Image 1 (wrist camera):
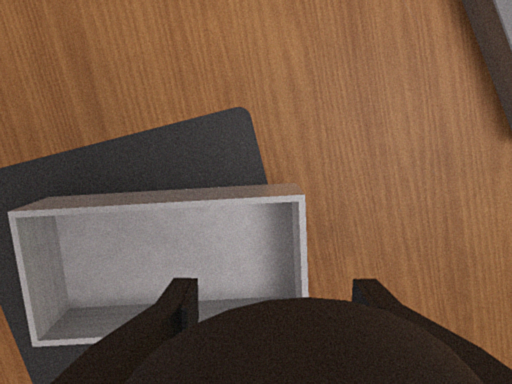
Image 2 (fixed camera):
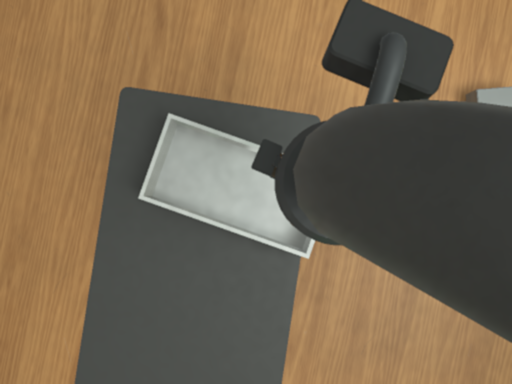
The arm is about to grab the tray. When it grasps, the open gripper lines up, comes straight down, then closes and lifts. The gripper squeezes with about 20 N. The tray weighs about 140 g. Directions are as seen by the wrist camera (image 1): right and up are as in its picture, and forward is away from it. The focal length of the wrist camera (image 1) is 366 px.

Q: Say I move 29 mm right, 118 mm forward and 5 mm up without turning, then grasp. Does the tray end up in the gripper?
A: Yes.

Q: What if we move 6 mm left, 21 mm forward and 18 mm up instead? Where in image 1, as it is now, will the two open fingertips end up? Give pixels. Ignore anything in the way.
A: [192, 247] and [326, 248]

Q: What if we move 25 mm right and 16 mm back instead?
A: [260, 310] and [430, 311]
